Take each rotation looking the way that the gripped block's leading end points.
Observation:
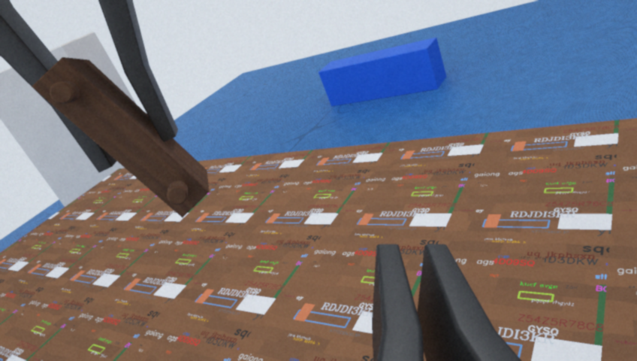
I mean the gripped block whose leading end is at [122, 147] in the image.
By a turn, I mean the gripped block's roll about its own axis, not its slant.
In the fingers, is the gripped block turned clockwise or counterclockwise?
clockwise
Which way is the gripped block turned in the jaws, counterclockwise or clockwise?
clockwise
